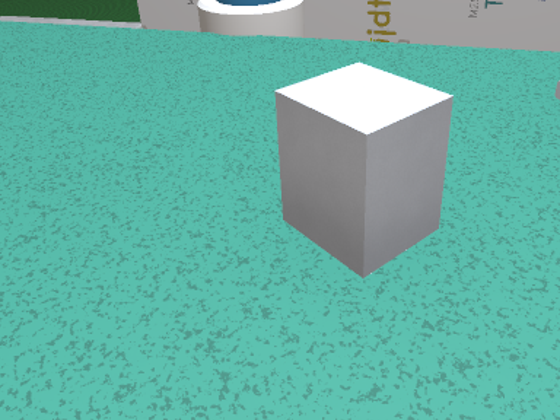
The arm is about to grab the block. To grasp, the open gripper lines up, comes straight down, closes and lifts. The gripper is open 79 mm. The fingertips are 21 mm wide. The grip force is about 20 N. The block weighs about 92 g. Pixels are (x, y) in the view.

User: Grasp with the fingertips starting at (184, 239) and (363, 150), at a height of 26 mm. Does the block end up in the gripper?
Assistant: No
